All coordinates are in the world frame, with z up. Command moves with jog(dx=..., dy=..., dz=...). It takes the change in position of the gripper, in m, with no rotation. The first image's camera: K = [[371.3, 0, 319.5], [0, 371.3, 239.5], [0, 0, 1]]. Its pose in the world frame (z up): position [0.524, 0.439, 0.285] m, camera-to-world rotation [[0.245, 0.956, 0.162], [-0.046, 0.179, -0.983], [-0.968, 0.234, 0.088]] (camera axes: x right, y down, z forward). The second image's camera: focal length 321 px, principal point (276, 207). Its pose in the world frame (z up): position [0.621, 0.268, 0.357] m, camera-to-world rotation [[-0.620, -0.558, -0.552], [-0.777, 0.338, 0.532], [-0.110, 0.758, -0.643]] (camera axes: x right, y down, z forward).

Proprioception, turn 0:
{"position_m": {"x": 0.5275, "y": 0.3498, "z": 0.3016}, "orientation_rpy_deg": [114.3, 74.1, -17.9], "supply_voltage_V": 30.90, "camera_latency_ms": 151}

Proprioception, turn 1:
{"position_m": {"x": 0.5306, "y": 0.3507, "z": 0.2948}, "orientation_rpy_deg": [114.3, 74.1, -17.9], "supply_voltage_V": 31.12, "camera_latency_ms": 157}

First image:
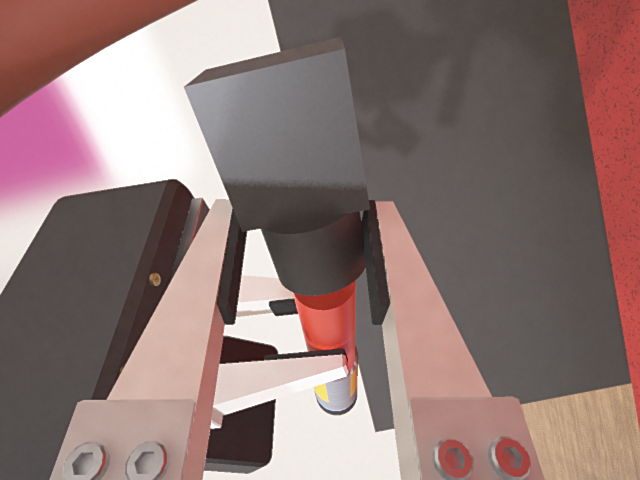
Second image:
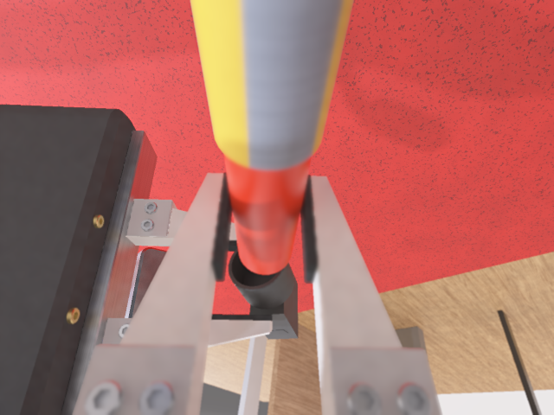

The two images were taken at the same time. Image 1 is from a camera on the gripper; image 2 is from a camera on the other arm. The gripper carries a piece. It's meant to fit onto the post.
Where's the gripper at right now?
{"x": 0.5306, "y": 0.3507, "z": 0.2948}
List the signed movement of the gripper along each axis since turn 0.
{"x": 0.0031, "y": 0.0009, "z": -0.0068}
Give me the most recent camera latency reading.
157 ms
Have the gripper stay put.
jog(dx=0.0000, dy=0.0000, dz=0.0000)
